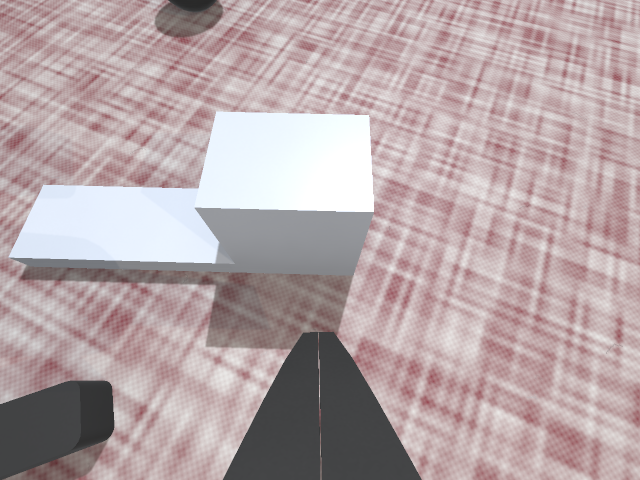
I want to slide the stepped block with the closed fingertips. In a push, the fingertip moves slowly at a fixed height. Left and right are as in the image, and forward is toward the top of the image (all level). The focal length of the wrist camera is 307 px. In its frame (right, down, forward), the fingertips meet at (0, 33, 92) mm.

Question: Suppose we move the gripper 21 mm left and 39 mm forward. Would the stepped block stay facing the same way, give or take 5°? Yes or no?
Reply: Yes

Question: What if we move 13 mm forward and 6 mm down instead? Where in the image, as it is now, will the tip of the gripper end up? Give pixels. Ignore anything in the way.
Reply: (318, 312)

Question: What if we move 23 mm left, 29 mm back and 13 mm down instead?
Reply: (242, 458)

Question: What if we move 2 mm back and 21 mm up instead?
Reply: (320, 355)

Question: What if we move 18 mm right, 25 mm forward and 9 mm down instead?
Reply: (368, 280)

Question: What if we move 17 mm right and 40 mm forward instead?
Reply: (367, 230)
